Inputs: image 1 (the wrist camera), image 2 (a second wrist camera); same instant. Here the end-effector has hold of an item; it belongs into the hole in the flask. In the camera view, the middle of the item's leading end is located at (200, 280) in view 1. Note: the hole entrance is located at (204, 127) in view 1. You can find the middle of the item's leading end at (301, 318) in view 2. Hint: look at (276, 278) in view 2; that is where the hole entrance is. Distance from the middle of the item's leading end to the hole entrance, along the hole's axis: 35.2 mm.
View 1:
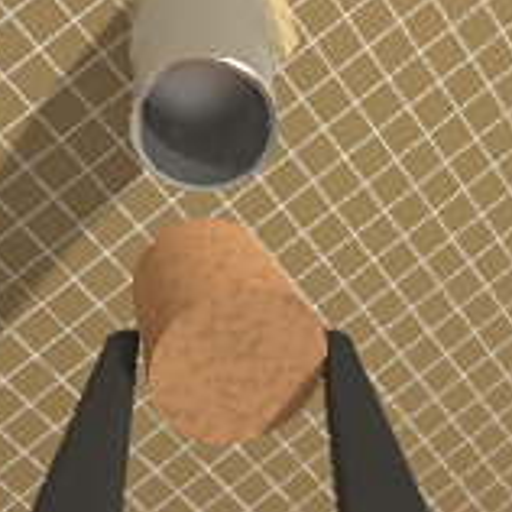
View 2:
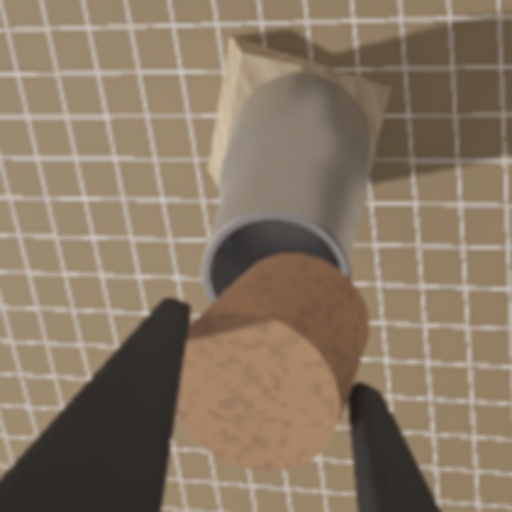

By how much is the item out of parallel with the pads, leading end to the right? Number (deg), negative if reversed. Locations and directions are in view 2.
15

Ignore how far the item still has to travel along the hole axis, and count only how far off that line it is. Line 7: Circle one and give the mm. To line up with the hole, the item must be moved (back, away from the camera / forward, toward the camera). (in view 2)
Back, away from the camera, 13 mm

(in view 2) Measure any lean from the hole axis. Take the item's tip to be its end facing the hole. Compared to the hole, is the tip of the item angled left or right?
Right.

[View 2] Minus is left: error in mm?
6 mm

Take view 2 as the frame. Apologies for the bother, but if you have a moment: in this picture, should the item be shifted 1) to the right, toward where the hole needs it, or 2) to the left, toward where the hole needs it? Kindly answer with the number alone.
2

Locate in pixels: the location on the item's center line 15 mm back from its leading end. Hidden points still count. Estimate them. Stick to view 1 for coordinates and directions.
(220, 325)

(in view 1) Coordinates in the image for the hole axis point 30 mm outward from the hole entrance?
(206, 196)

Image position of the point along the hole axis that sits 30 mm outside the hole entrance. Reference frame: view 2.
(261, 357)

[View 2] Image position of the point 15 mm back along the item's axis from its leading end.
(275, 358)

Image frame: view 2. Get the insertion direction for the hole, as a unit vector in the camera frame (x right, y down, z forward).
[0.01, -0.53, 0.85]

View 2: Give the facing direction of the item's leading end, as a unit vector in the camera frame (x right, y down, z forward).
[0.23, -0.45, 0.86]

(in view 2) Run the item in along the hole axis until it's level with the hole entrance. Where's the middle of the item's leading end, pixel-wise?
(314, 227)

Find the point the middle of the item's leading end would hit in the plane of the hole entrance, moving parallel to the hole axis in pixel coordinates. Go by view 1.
(198, 189)
